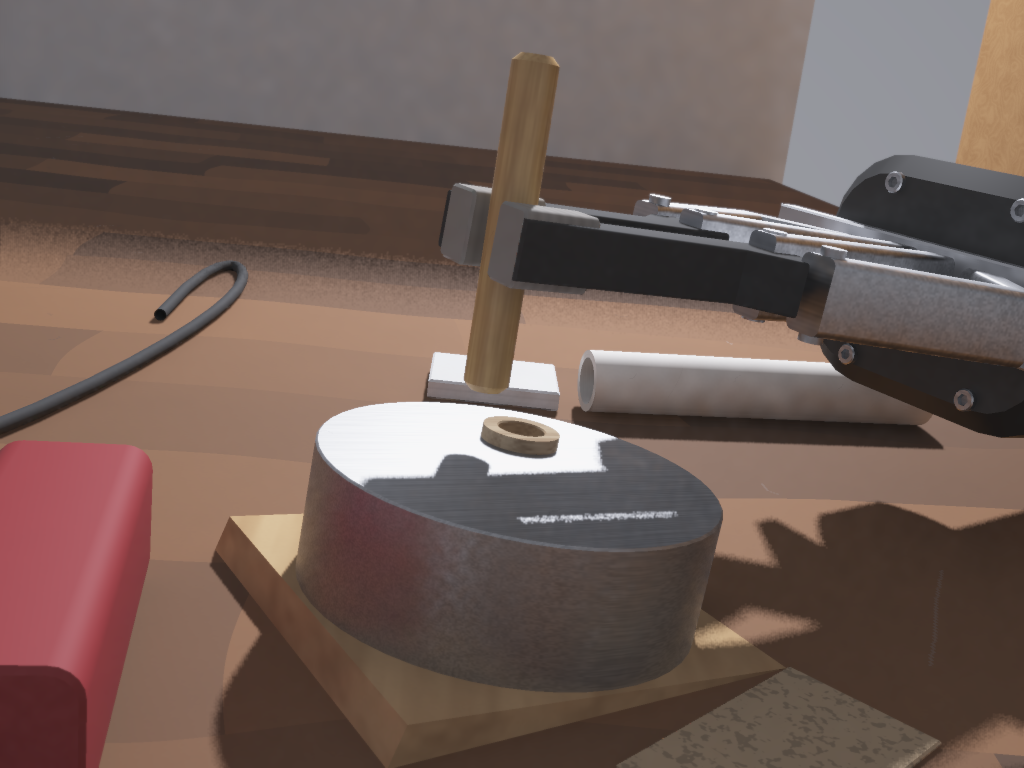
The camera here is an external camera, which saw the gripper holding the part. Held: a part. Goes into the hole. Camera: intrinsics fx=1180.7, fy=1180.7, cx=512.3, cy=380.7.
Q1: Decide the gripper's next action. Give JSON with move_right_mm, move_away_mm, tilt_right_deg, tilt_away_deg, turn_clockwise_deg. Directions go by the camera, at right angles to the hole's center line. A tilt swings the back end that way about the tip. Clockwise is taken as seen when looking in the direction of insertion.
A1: {"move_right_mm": 7.7, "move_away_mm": 5.3, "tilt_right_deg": 2, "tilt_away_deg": -2, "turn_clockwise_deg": 0}
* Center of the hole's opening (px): [521, 428]
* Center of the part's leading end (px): [485, 390]
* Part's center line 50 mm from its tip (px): [530, 99]
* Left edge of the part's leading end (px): [469, 387]
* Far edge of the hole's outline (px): [522, 422]
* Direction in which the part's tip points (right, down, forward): [-0.15, 0.97, 0.20]
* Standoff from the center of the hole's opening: 7 mm
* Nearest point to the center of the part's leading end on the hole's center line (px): [529, 391]
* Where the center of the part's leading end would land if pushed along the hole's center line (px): [477, 428]
